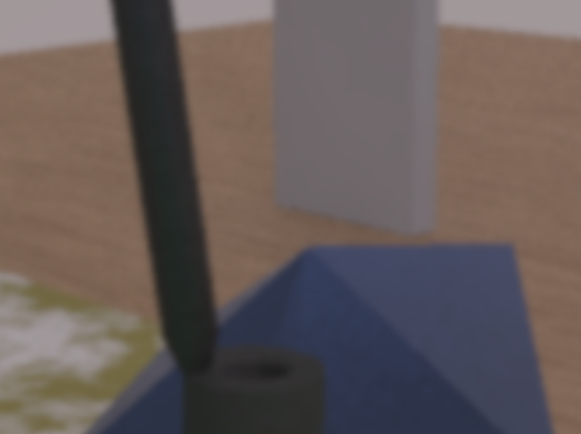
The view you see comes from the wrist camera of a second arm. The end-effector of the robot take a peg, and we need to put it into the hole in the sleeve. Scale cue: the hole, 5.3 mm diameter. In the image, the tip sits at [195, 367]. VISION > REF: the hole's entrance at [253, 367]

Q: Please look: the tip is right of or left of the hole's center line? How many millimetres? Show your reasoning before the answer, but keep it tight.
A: Tip at [195, 367], hole at [253, 367]
Gap along the axis ≈ 0.3 mm
Pushed straight in, it lands at [195, 372]
Its miss has a component of 58.1 px left
Scale that way ≈ 12.95 px/mm
Offset = 58.1 / 12.95 = 4.5 mm
Answer: left, 4.5 mm
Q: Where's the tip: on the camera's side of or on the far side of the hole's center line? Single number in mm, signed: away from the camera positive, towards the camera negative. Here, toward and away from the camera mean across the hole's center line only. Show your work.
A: Tip at [195, 367], hole at [253, 367]
Gap along the axis ≈ 0.3 mm
Pushed straight in, it lands at [195, 372]
Its miss has a component of 5.3 px towards the camera
Scale that way ≈ 4.18 px/mm
Offset = 5.3 / 4.18 = 1.3 mm
Answer: -1.3
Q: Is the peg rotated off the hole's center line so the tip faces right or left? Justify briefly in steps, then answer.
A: Tip at [195, 367]
20 mm back along its center line: [157, 112]
If it were straight, that would be at [197, 108]
The difference has a component of 39.0 px left
At about 13.75 px/mm, that's 39.0 / 13.75 = 2.8 mm
Its tail end leans asin(2.8 / 20) = 8° that way, so its tip points right
Answer: right
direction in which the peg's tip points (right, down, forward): [0.13, 0.93, 0.34]
